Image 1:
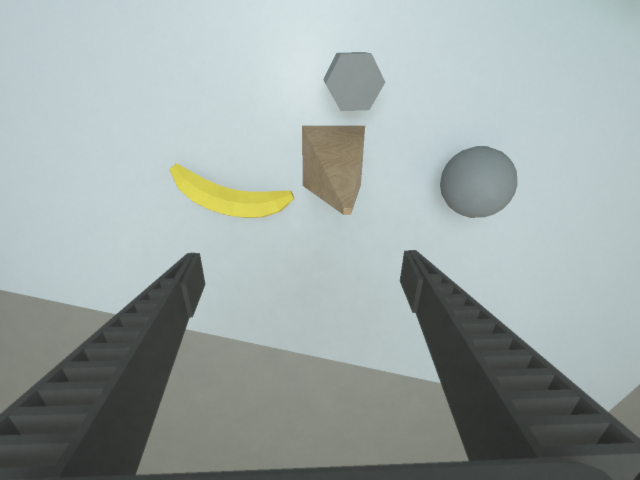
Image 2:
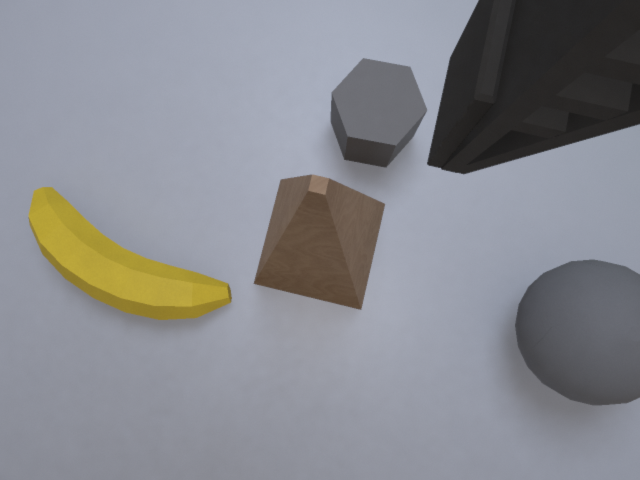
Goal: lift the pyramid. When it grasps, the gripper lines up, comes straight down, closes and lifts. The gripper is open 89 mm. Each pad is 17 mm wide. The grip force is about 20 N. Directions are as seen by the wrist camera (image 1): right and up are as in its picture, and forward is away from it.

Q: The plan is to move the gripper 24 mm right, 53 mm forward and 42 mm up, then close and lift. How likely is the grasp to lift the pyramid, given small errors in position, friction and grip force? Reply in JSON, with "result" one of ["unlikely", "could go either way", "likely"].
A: {"result": "could go either way"}
